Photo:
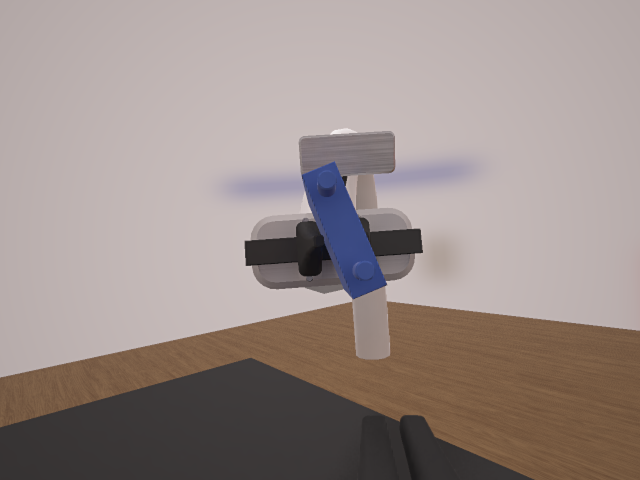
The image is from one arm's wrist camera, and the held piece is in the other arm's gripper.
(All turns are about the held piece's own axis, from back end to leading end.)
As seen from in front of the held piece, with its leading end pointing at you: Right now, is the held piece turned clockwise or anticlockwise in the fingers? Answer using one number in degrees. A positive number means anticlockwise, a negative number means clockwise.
+18.3
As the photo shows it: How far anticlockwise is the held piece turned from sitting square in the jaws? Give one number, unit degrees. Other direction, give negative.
+18.3
